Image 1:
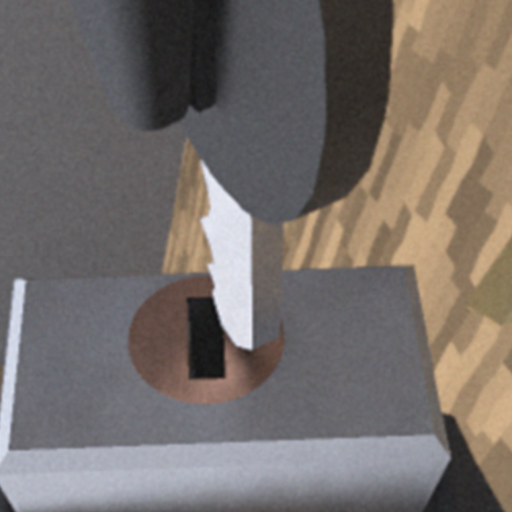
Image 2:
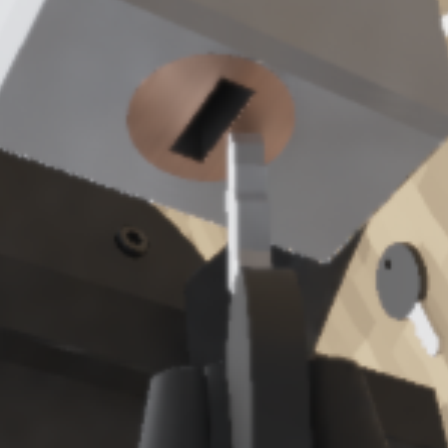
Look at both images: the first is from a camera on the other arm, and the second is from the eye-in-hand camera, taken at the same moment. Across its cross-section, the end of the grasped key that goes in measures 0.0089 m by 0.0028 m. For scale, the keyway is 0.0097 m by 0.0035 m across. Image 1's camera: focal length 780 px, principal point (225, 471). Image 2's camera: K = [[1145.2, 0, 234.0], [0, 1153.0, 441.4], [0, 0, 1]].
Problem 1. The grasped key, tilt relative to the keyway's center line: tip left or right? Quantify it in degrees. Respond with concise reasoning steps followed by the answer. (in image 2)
Tip at (244, 144)
30 mm back along its center line: (259, 428)
If it were straight, that would be at (266, 433)
The difference has a component of 6.5 px left
At about 13.19 px/mm, that's 6.5 / 13.19 = 0.5 mm
Its back end leans asin(0.5 / 30) = 1° that way, so its tip points right
=> Right, 1 degree
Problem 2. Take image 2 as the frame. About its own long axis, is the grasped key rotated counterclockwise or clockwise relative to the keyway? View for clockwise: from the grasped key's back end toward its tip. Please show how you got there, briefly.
Across its tip, its midline runs from (229, 143) to (260, 144)
Matched to the keyway, that would run from (231, 138) to (258, 149)
So it's rolled about 26° counterclockwise
=> Counterclockwise
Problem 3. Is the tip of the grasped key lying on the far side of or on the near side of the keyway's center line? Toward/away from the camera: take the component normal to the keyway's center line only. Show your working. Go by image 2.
Image 2: tip at (244, 144), keyway at (211, 121)
Image 1: tip at (242, 329), keyway at (206, 337)
Let g be the gap along the axis, d the offset away from image 2's camera, and s the offset to the right in image 2
s ≈ 2.9 mm
In image 2 it looks 2.1 mm out along the axis: 0.69 g + 0.72 d - 0.01 s = 2.1
In image 1 it looks 0.6 mm out along the axis: 0.6 g - 0.69 d + 0.42 s = 0.6
Solving: g = 1.1 mm, d = 1.9 mm
=> Far side
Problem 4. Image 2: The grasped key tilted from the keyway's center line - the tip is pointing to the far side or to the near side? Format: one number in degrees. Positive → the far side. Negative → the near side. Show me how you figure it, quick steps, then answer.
If it were straight, the grasped key would be seen about 45° from end-on
It's seen about 44° from end-on
Its back end leans 45 - 44 = 1° to the near side, so its tip points to the far side
=> 1
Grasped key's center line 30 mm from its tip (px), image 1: (231, 17)
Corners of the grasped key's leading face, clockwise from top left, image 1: (222, 325), (248, 313), (262, 333), (236, 345)
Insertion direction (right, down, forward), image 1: [0.01, 0.45, 0.89]
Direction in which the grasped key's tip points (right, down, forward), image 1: [0.04, 0.46, 0.89]
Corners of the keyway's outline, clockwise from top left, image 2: (221, 75), (256, 90), (202, 163), (168, 150)
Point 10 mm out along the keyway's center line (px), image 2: (216, 207)
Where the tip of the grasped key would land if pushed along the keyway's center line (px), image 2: (244, 135)
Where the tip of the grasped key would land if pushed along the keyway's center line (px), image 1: (242, 336)
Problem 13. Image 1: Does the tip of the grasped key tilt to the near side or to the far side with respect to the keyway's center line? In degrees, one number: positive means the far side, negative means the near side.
-1
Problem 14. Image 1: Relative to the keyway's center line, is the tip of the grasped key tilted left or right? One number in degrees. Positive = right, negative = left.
2
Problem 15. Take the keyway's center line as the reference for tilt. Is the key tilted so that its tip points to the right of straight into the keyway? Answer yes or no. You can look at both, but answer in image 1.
yes
